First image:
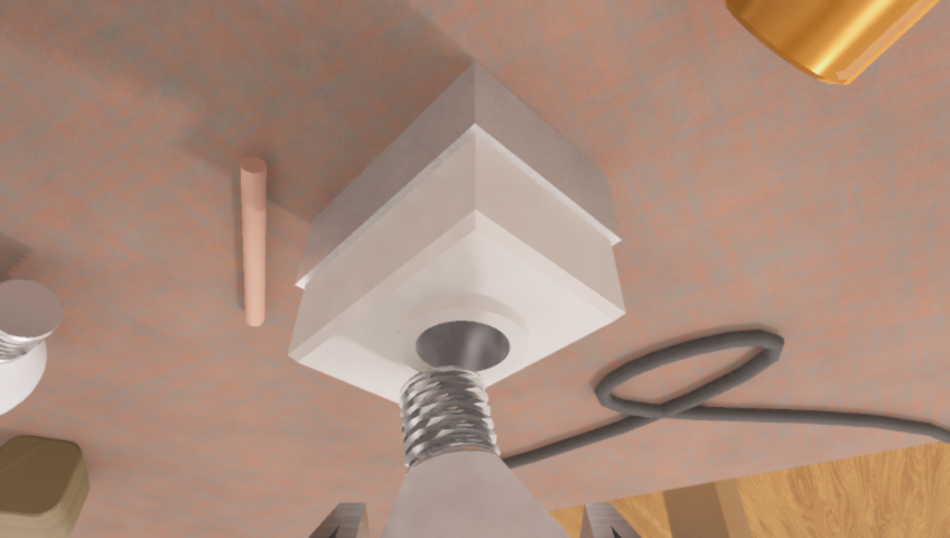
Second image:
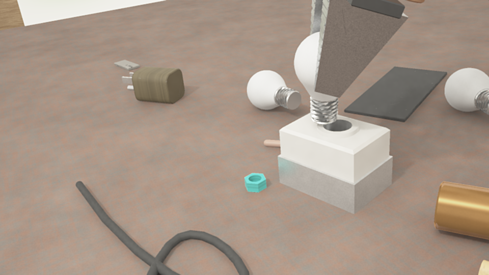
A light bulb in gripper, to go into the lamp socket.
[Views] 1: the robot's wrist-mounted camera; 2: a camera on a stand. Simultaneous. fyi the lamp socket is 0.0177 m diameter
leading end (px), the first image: (441, 388)
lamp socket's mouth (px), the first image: (462, 348)
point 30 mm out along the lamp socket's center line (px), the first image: (460, 515)
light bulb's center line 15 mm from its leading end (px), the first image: (453, 462)
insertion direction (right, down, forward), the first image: [0.00, -0.76, 0.65]
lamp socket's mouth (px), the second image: (337, 125)
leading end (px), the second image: (323, 117)
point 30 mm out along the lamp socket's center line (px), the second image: (336, 79)
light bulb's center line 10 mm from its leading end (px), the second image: (324, 103)
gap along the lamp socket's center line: 4.0 mm
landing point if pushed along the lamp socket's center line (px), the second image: (324, 123)
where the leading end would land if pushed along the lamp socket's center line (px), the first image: (442, 369)

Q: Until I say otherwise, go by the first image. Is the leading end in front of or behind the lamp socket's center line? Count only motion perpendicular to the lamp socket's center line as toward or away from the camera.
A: behind

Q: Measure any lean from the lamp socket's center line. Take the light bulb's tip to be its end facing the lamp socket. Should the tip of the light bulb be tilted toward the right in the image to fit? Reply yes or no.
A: yes

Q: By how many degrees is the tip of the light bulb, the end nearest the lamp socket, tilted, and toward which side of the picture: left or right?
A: 10° to the left

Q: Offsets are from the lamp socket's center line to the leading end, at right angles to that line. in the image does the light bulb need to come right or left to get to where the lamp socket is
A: right

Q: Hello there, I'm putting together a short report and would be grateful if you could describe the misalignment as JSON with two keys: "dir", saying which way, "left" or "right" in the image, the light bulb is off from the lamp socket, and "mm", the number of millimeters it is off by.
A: {"dir": "left", "mm": 3.7}

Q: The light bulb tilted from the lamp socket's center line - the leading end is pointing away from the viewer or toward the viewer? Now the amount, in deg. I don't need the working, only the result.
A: away, 2°

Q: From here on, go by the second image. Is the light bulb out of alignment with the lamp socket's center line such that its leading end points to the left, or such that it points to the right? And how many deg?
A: left, 2°

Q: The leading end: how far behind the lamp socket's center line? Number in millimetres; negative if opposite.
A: 3.2

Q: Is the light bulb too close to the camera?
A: No.
